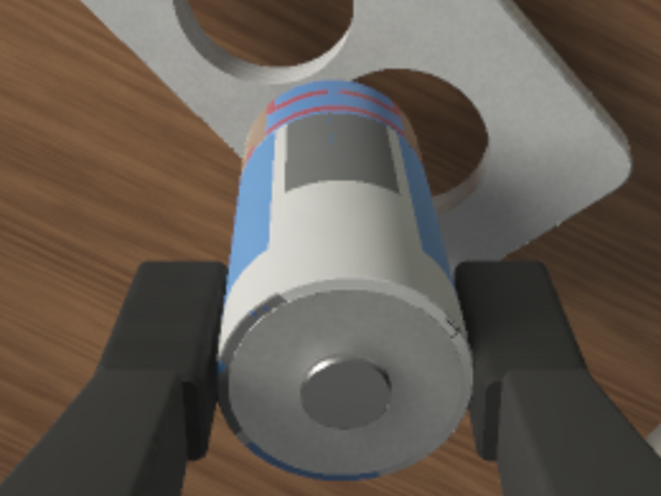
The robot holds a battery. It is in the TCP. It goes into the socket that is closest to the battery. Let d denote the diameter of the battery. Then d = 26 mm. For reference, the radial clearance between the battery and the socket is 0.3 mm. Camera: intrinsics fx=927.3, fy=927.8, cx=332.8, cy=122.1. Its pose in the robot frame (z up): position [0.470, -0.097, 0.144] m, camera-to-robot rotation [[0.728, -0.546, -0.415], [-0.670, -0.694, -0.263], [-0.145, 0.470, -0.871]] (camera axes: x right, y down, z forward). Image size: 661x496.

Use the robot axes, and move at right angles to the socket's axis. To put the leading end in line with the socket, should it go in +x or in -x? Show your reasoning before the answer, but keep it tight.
Move right ≈ 9.8 mm, along [0.61, -0.80, 0.00]
Move away from the camera ≈ -2.0 mm, along [-0.80, -0.61, 0.00]
x: 9.8 × 0.61 + -2.0 × -0.8 = 7.6 mm
=> +x
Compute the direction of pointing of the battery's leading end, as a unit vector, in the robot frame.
[-0.17, 0.07, -0.98]
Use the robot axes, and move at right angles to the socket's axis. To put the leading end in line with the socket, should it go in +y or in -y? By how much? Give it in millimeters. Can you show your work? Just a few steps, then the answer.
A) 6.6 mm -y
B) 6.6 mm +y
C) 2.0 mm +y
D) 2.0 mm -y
Move right ≈ 9.8 mm, along [0.61, -0.80, 0.00]
Move away from the camera ≈ -2.0 mm, along [-0.80, -0.61, 0.00]
y: 9.8 × -0.8 + -2.0 × -0.61 = -6.6 mm
=> A
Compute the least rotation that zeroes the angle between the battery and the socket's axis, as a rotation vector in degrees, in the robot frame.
[-4, -10, 0]
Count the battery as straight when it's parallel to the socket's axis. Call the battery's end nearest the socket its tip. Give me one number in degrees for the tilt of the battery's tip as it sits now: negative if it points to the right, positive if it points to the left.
+9°
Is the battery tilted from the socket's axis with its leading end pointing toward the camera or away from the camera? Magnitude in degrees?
5° away
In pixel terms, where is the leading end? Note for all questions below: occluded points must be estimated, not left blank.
[331, 159]
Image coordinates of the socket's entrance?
[401, 148]
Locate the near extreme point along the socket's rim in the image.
[420, 71]
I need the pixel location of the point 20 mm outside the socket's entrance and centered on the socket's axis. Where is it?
[388, 222]
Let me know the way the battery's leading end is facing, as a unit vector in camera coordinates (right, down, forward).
[-0.03, -0.42, 0.91]
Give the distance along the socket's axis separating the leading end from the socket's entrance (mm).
4.7
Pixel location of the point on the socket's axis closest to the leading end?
[398, 163]
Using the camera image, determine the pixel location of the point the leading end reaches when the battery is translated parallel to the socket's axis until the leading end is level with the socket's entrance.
[335, 144]
